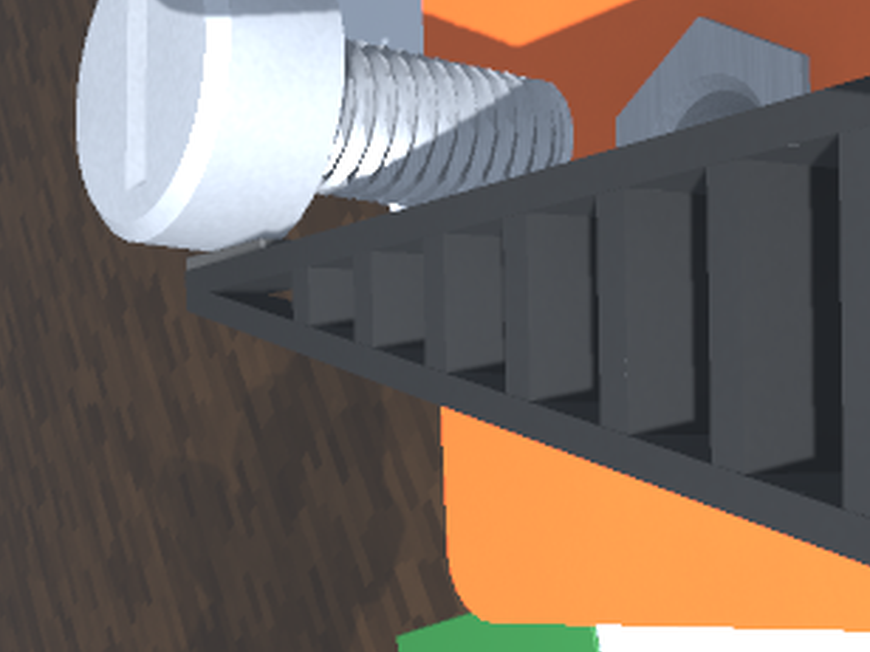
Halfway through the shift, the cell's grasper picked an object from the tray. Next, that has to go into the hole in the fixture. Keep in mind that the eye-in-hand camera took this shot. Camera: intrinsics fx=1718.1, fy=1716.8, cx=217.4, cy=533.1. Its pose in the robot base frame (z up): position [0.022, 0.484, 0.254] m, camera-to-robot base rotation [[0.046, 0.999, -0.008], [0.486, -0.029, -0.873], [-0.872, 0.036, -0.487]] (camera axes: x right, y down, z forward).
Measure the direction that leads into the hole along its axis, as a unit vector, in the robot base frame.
[0.00, 0.00, -1.00]
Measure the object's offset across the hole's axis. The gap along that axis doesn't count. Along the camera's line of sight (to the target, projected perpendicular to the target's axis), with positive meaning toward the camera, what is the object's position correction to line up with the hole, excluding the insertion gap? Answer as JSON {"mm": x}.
{"mm": 3}
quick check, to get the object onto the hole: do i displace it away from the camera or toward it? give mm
toward the camera, 3 mm
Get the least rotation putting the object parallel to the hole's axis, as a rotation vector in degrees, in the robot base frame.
[1, 4, 0]
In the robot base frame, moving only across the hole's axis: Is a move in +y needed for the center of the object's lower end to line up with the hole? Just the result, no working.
yes
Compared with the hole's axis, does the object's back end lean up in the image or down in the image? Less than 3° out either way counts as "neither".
up
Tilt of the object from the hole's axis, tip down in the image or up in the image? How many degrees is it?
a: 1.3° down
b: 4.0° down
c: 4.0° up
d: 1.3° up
b
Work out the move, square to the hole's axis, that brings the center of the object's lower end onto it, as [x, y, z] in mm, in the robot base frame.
[0.2, 3.5, 0.0]
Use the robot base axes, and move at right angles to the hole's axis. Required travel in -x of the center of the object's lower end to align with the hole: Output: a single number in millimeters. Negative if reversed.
0
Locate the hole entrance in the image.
[705, 161]
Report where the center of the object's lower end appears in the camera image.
[528, 152]
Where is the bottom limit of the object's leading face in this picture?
[516, 218]
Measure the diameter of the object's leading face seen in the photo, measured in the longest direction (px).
136 px
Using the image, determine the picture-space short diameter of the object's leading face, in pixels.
82 px
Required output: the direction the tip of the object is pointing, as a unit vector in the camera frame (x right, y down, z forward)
[0.87, 0.03, 0.50]
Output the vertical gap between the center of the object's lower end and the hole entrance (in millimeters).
23 mm
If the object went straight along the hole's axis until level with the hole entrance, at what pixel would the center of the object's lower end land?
[683, 166]
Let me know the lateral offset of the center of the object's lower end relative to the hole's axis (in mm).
4 mm
